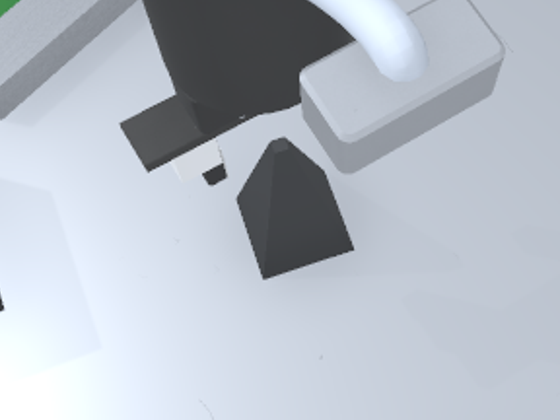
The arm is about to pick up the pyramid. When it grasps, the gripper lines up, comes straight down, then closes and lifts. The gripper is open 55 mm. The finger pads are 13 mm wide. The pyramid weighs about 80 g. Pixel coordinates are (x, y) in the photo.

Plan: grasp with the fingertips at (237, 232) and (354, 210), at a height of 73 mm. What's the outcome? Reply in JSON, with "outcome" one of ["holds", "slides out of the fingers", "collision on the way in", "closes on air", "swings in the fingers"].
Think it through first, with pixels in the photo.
Way in: clear.
Between the pads: nothing. They close 21 mm to the side of it.
Answer: {"outcome": "closes on air"}
